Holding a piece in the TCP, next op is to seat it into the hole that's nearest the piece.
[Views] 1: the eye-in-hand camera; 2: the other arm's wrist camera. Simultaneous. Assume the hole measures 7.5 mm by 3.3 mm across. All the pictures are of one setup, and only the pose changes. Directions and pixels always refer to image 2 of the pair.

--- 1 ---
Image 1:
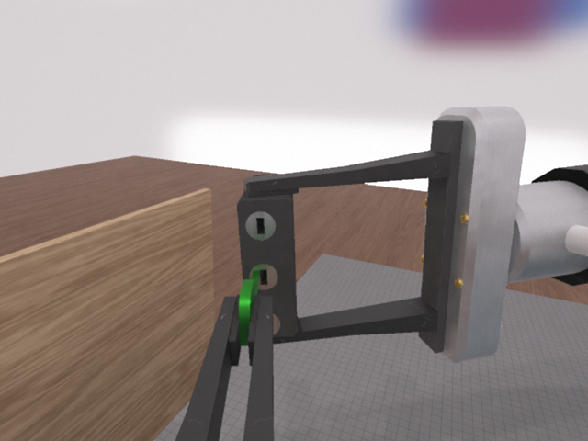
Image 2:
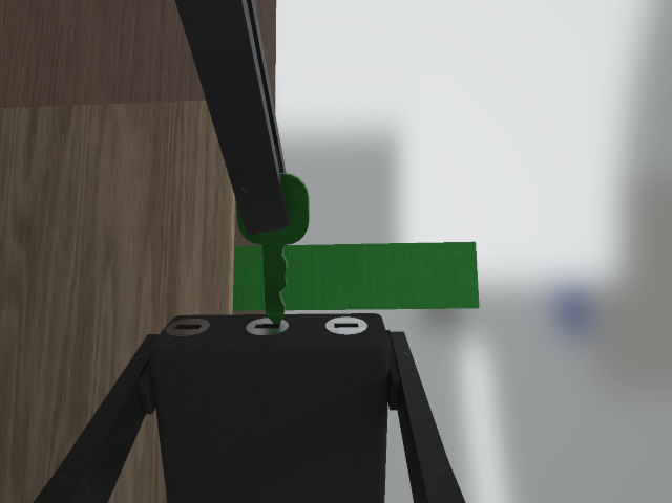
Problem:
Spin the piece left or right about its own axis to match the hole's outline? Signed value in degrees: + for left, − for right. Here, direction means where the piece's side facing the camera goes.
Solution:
-2

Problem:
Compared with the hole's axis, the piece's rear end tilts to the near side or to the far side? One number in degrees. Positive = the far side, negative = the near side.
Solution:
0

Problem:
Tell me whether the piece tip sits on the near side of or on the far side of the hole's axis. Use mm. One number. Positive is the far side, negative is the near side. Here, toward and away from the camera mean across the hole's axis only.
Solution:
+2.6

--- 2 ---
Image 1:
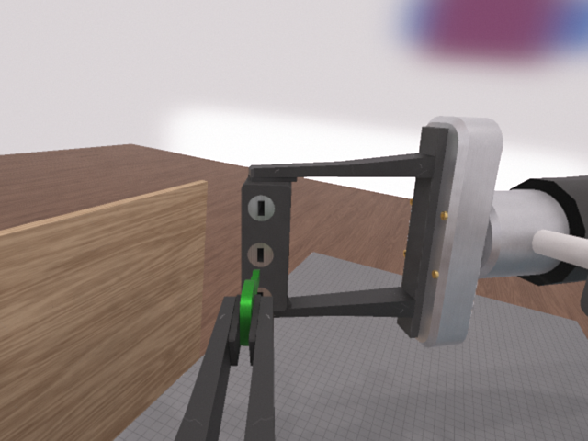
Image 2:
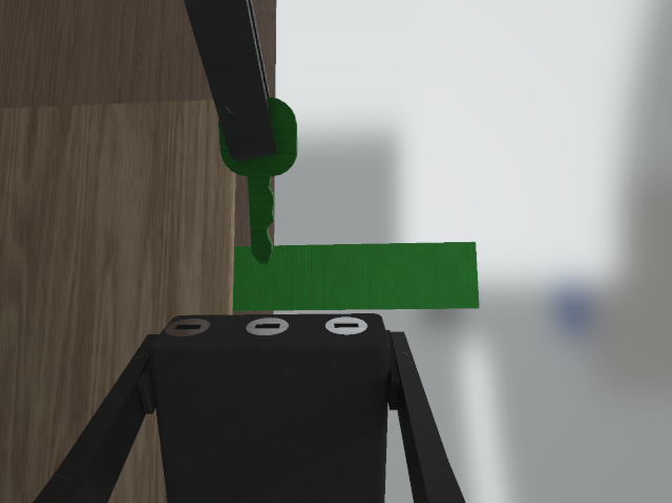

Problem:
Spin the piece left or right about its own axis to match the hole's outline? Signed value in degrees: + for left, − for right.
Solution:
0

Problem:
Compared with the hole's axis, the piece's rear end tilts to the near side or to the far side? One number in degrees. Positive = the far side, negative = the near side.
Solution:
0

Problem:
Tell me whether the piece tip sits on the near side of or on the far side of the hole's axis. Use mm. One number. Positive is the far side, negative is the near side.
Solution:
0.0
